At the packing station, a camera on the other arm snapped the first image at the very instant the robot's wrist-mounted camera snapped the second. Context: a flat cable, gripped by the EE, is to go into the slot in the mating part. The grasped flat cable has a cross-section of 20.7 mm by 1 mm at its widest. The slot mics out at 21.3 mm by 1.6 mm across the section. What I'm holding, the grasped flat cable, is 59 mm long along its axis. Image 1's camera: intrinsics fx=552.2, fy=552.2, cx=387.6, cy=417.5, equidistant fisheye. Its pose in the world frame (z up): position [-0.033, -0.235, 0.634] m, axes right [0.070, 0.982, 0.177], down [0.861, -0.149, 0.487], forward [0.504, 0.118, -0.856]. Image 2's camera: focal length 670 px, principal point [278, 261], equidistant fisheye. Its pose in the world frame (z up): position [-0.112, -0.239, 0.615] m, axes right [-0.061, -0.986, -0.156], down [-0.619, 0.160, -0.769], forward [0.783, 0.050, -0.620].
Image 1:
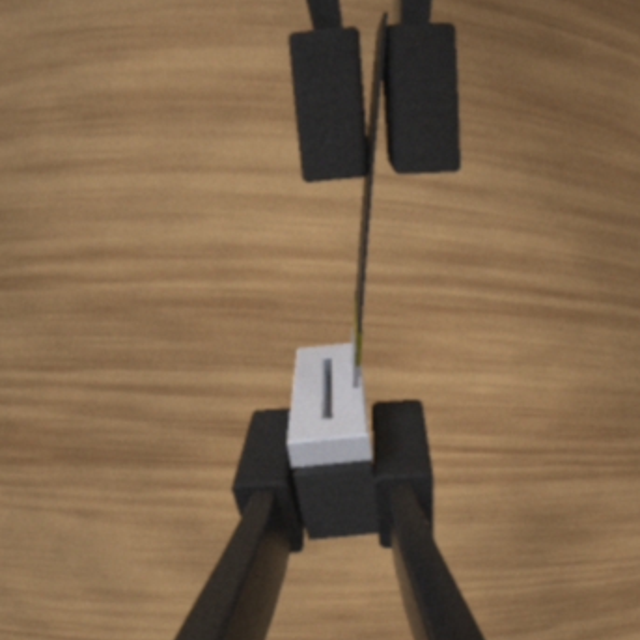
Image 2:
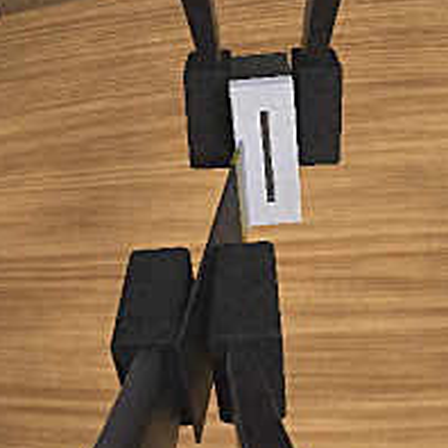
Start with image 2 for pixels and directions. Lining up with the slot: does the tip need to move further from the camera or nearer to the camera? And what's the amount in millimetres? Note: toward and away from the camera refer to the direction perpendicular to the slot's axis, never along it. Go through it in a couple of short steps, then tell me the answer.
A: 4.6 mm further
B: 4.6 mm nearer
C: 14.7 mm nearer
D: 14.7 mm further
Image 2: tip at [244, 184], slot at [267, 159]
Image 1: tip at [354, 360], slot at [327, 384]
Let g be the gap along the axis, d the offset away from image 2's camera, and s the offset to the right in image 2
s ≈ -5.0 mm
In image 2 it looks 4.8 mm out along the axis: 0.44 g + 0.9 d + 0.04 s = 4.8
In image 1 it looks 3.7 mm out along the axis: 0.87 g + 0.5 d + 0.06 s = 3.7
Solving: g = 2.0 mm, d = 4.6 mm
Answer: B

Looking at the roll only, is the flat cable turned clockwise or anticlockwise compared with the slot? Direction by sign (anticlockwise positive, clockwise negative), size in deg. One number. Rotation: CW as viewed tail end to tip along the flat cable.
-1

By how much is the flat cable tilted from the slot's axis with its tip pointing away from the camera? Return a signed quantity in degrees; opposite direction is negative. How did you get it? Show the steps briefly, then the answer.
If it were straight, the flat cable would be seen about 28° from end-on
It's seen about 31° from end-on
Its tail end leans 31 - 28 = 3° further from the camera, so its tip points nearer to the camera
Answer: -3

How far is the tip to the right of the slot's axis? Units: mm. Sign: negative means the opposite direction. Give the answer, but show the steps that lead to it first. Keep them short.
Tip at [244, 184], slot at [267, 159]
Gap along the axis ≈ 1.9 mm
Pushed straight in, it lands at [244, 179]
Its miss has a component of 23.8 px to the left
Scale that way ≈ 4.75 px/mm
Offset = 23.8 / 4.75 = 5.0 mm
Answer: -5.0

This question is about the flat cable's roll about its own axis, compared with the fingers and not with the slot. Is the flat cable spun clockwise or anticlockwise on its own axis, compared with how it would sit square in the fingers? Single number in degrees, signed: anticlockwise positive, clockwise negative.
0

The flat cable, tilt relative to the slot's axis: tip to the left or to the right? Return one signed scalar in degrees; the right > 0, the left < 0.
8

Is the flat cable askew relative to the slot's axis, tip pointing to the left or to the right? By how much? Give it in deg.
8 degrees right
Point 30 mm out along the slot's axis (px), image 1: [307, 219]
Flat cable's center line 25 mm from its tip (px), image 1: [364, 226]
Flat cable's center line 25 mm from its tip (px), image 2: [225, 254]
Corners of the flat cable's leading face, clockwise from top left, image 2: [238, 139], [243, 139], [250, 225], [245, 225]
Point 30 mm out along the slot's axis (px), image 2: [273, 236]
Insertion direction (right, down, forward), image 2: [-0.05, -0.56, 0.82]
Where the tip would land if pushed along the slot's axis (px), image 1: [355, 370]

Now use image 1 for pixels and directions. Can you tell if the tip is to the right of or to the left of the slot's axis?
Right

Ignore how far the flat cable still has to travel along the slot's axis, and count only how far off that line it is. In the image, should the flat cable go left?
Yes
